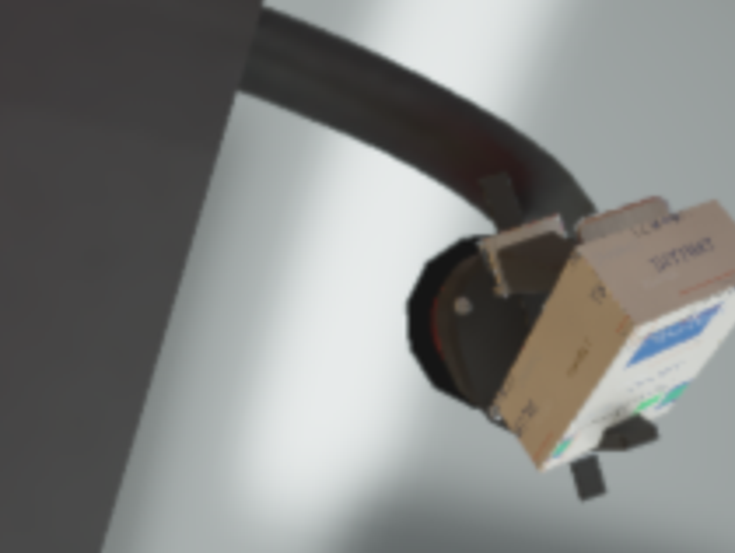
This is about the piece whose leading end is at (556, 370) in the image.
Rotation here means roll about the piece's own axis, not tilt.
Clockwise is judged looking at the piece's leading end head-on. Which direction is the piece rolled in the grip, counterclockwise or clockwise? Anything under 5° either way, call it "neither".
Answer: counterclockwise

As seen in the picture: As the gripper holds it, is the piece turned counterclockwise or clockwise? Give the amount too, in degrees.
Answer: counterclockwise, 32°

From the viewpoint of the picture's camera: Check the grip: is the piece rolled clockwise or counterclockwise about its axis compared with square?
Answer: counterclockwise
